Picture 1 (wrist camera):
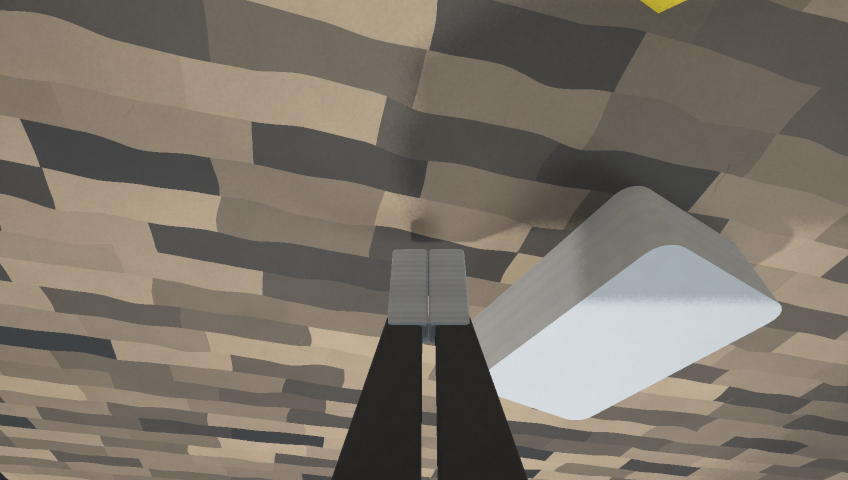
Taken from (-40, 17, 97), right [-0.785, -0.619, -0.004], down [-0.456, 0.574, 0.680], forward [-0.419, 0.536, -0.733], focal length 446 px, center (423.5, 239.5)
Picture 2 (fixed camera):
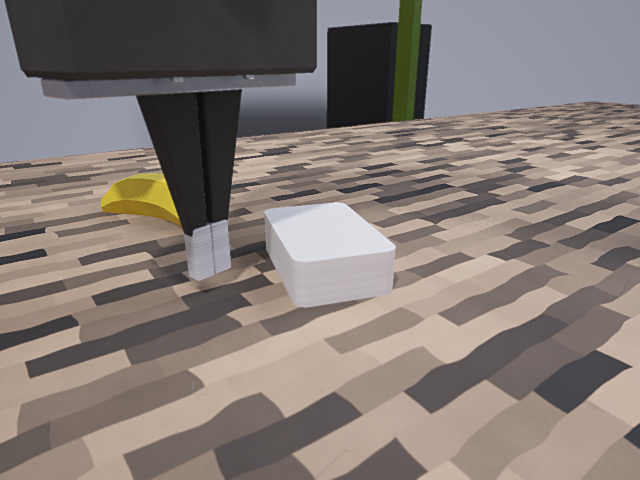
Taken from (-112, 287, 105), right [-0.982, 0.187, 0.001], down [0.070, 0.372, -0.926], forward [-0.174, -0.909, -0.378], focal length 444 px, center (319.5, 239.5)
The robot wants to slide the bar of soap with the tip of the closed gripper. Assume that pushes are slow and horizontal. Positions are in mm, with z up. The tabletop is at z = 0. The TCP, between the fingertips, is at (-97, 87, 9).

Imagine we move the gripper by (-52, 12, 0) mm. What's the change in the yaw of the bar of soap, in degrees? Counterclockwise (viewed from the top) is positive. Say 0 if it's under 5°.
29

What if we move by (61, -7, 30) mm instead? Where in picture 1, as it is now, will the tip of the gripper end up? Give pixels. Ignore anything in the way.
(170, 202)

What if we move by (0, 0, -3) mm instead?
(428, 252)

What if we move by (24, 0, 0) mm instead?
(354, 217)
